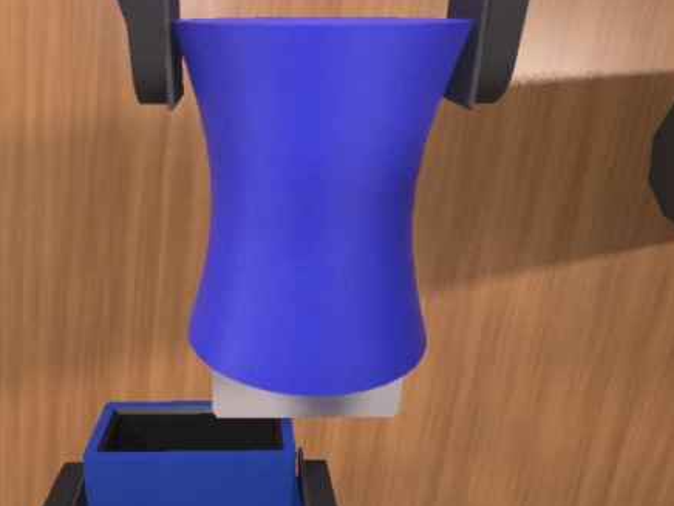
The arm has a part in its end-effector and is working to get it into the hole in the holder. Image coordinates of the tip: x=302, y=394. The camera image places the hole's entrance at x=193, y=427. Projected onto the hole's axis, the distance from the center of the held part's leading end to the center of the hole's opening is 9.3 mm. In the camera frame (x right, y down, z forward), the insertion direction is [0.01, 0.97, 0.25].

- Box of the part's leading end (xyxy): [217, 374, 392, 417]
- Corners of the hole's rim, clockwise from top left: x=118, y=409, x=274, y=408, x=278, y=446, x=102, y=448
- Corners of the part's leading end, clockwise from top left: x=220, y=375, x=377, y=374, x=392, y=417, x=217, y=417
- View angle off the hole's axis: 57°
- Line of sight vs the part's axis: 52°
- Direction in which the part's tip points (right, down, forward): [0.00, 0.92, 0.39]
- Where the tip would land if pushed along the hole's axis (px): x=301, y=441
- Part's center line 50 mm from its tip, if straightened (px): x=307, y=101

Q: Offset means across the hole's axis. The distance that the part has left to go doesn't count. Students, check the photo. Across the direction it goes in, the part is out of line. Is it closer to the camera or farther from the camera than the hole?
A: Closer

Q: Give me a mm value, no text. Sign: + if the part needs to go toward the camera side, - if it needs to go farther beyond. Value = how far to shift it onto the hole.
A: -5

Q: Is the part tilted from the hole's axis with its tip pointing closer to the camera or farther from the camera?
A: Farther

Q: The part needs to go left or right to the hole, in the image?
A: Left

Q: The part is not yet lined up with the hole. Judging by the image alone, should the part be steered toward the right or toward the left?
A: Toward the left
